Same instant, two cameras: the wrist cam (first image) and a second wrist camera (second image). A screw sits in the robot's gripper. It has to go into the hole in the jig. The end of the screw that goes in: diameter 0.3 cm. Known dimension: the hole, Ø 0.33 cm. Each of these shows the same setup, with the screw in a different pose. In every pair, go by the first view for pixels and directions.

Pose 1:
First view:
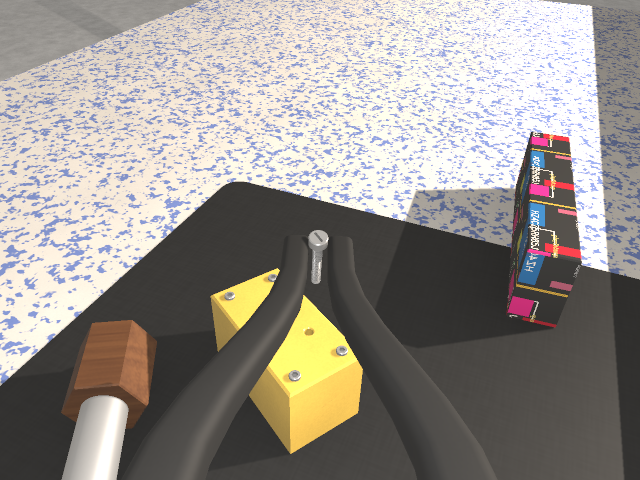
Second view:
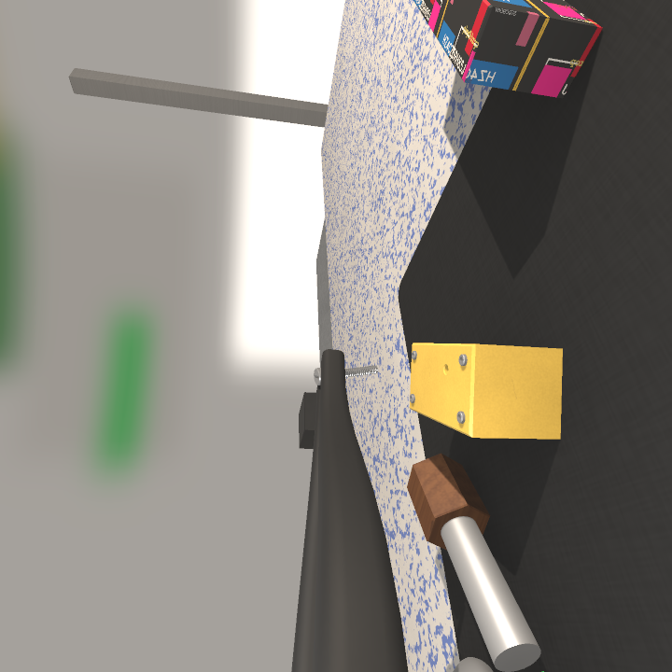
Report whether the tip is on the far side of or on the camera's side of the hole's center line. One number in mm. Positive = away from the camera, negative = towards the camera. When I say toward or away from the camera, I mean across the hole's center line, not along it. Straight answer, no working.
-4.2
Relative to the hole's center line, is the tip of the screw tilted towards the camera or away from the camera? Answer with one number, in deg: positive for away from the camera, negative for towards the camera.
15.1
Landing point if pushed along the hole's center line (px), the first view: [314, 340]

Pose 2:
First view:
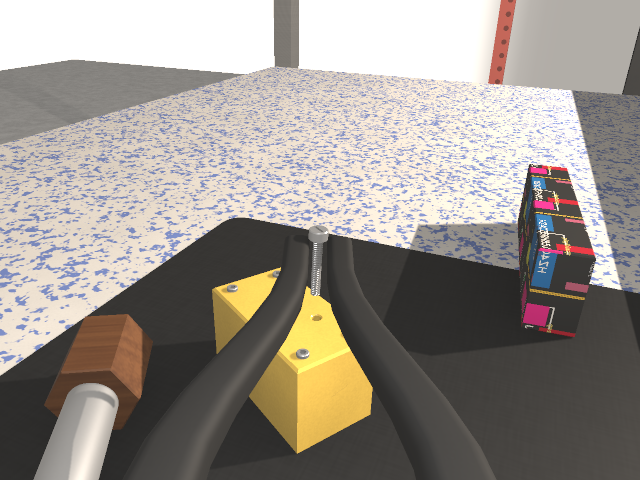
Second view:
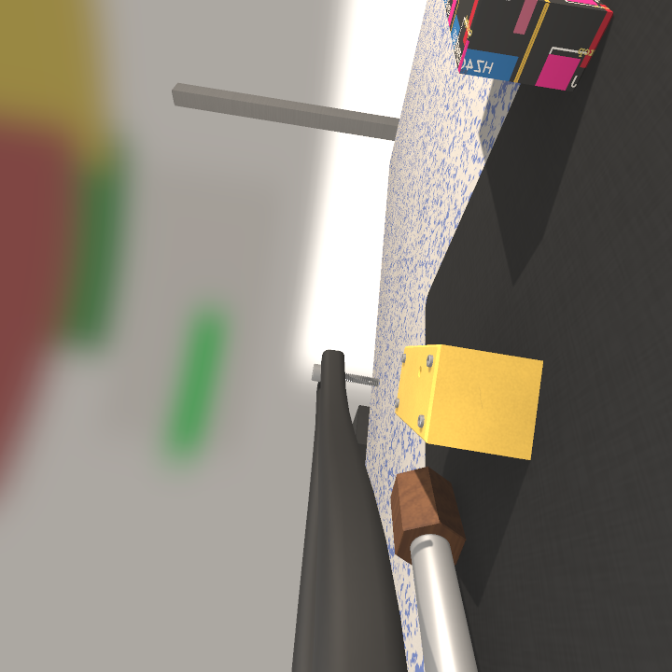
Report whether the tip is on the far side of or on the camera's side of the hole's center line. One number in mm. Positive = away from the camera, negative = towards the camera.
-8.9
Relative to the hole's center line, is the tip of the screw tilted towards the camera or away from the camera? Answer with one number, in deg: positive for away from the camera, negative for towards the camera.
2.2
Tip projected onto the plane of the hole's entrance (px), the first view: [314, 333]
